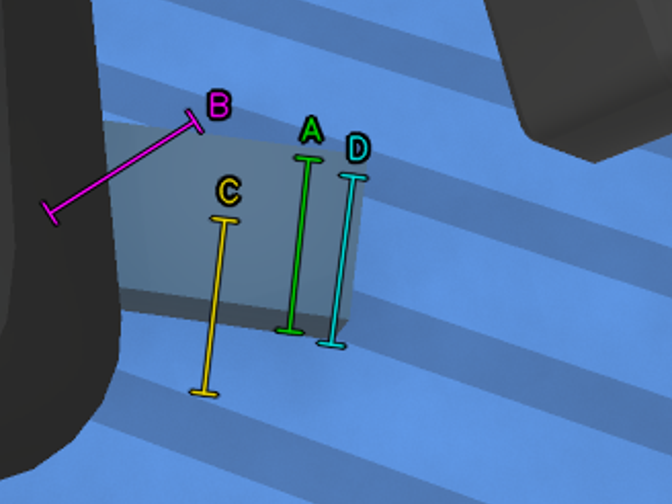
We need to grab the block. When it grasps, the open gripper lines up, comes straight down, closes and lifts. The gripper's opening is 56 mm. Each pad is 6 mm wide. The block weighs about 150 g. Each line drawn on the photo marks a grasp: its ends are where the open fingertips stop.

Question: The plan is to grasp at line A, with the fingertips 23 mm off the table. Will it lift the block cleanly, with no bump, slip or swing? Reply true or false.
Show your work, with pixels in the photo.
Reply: Open fingertips: (289, 331) and (308, 159)
Way in: clear.
The fingers overlap it by 22 mm from their tips.
Width at the pads: 46 mm
Once gripped, the pads press on it head-on.
Weight: about 150 g
Center of mass: (227, 239), 23 mm horizontally from the middle of where it's gripped
The pads can hold that.
Answer: true
